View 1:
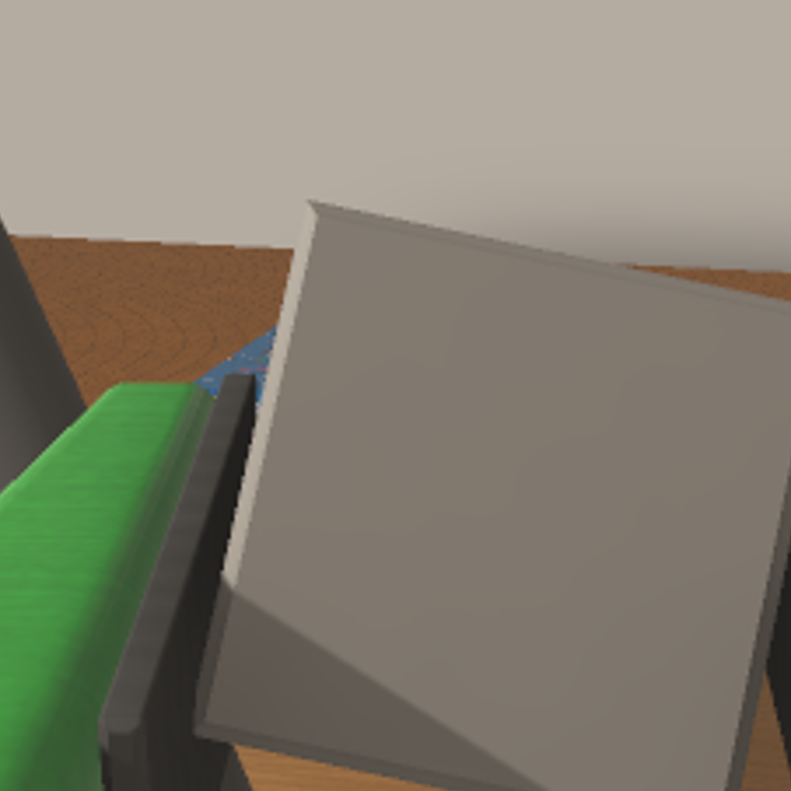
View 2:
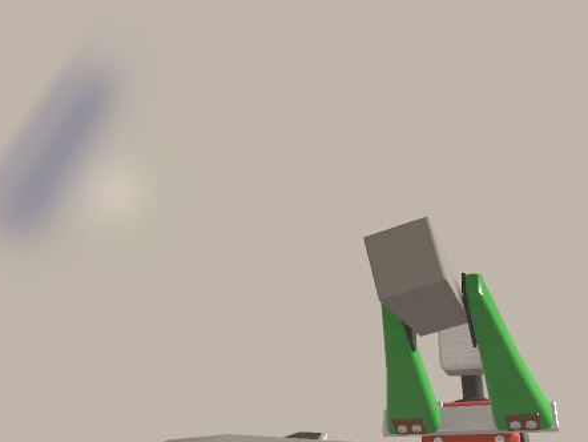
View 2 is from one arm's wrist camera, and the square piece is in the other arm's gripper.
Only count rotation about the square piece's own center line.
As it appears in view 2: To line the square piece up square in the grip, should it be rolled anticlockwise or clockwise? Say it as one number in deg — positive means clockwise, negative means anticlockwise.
+12
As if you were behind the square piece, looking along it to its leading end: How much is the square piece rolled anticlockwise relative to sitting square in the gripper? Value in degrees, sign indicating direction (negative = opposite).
-12
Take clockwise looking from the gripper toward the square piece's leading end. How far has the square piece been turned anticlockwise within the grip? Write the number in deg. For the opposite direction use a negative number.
-12
